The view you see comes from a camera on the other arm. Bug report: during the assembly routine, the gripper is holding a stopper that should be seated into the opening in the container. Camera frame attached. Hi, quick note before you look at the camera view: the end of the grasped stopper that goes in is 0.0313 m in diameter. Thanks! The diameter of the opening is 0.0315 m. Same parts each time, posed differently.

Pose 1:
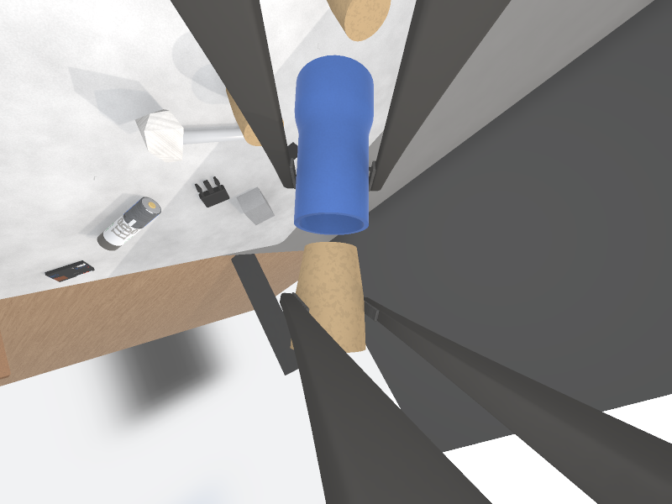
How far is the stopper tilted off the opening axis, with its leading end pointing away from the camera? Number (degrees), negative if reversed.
0
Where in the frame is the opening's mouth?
[331, 225]

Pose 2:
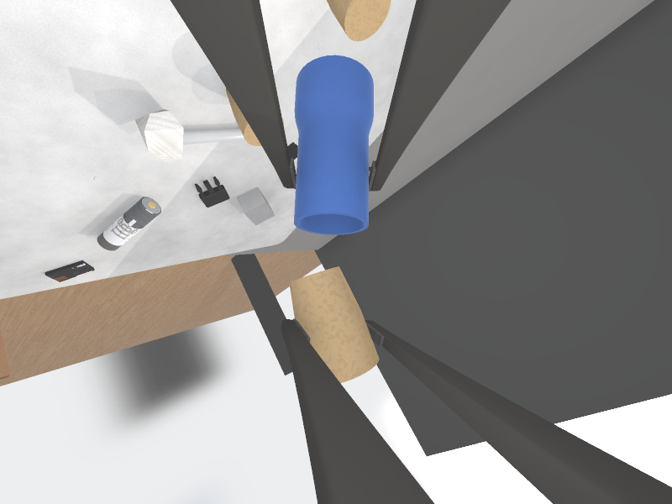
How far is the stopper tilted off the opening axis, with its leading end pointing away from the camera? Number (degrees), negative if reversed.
-5
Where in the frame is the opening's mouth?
[331, 225]

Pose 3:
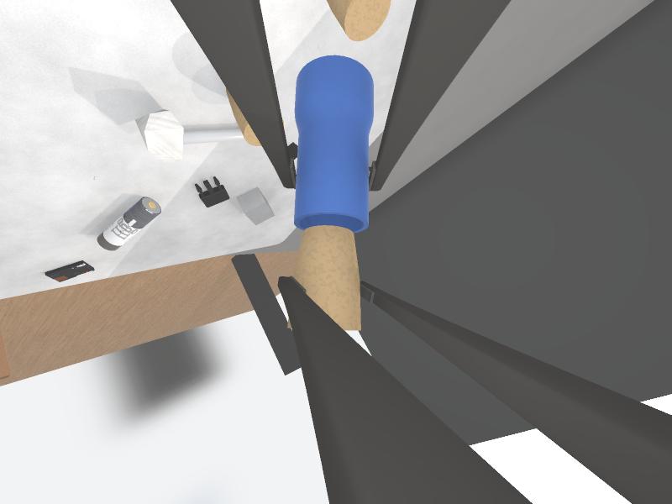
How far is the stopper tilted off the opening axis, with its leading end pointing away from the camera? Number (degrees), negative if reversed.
+2
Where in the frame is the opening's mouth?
[331, 225]

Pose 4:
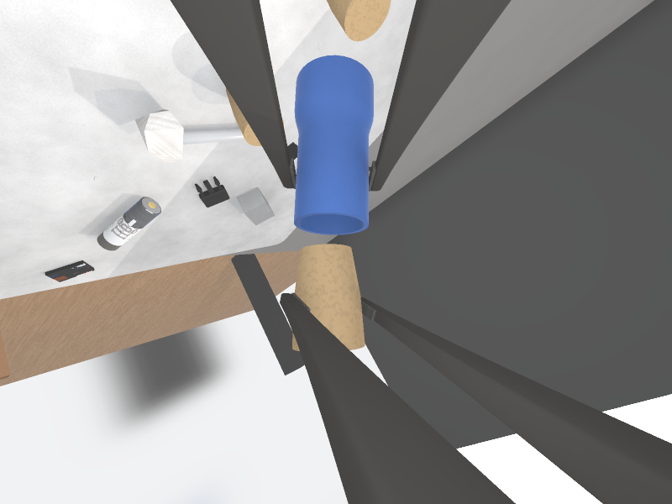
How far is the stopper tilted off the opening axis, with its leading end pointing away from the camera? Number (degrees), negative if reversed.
-1
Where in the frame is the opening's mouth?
[331, 225]

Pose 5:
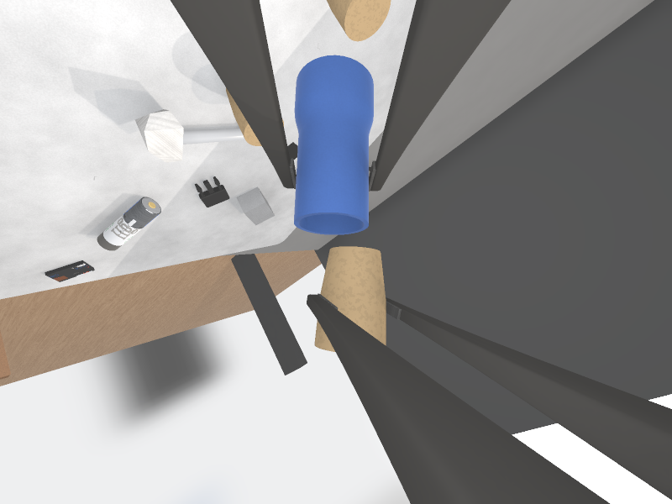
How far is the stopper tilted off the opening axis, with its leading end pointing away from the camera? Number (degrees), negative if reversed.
-3
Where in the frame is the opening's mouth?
[331, 225]

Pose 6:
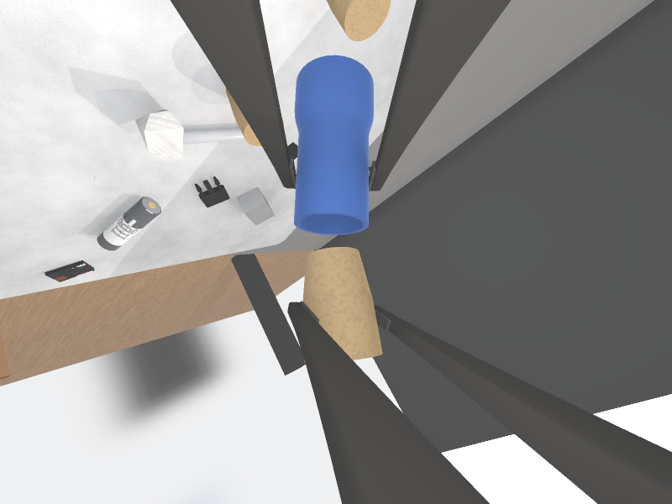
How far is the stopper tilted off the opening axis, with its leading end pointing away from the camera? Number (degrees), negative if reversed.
+4
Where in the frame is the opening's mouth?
[331, 225]

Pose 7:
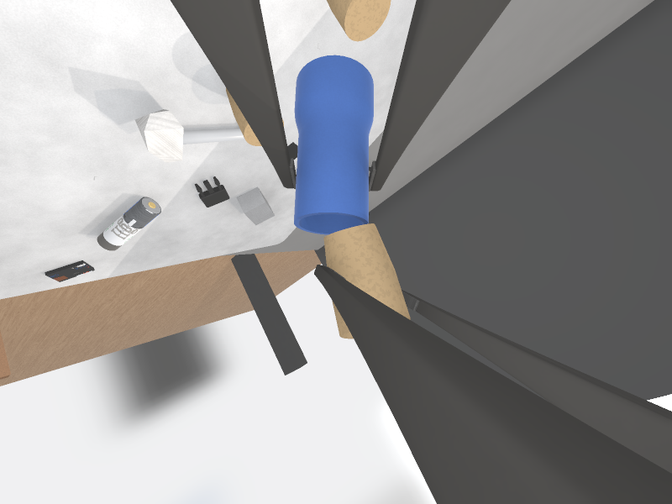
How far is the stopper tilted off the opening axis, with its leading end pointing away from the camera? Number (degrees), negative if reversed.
-9
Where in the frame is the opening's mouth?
[331, 225]
